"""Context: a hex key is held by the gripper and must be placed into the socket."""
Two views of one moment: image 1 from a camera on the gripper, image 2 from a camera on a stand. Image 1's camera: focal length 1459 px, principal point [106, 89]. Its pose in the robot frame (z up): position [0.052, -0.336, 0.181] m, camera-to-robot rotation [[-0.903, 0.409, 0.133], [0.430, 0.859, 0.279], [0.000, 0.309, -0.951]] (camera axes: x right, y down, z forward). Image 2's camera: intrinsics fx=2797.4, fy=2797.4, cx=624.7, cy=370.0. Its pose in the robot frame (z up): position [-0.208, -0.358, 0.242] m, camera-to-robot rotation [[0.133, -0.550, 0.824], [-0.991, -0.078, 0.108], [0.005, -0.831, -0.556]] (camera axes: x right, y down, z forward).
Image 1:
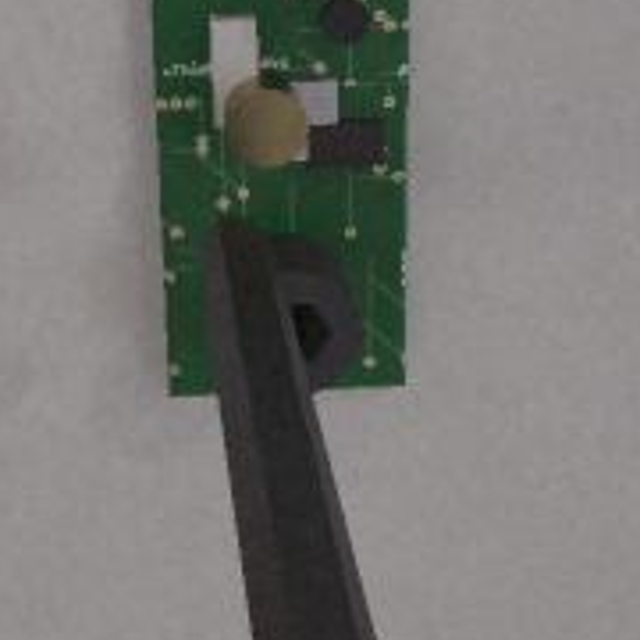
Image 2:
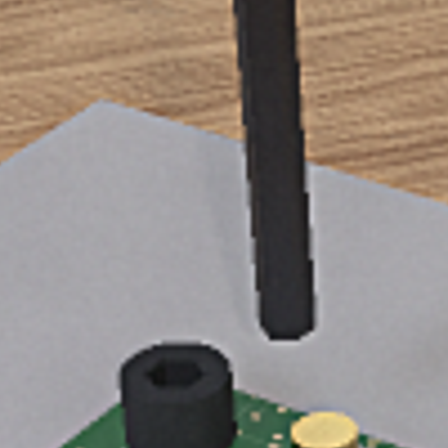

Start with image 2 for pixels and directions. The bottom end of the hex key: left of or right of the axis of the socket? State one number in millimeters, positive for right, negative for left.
13.9

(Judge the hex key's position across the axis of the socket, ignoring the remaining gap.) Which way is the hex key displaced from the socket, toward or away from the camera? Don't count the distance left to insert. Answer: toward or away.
toward

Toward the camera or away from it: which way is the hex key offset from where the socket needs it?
Toward
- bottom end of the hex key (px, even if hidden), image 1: [234, 245]
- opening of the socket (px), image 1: [293, 335]
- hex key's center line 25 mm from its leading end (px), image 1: [262, 385]
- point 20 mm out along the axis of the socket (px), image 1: [322, 446]
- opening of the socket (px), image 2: [175, 372]
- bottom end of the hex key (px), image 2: [288, 329]
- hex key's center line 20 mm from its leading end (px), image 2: [277, 183]
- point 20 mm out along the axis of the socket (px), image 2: [160, 230]
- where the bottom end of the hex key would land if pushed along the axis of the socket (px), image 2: [291, 378]
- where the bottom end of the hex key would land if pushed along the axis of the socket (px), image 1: [228, 214]

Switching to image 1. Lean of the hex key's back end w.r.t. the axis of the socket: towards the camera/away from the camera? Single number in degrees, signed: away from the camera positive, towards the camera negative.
0
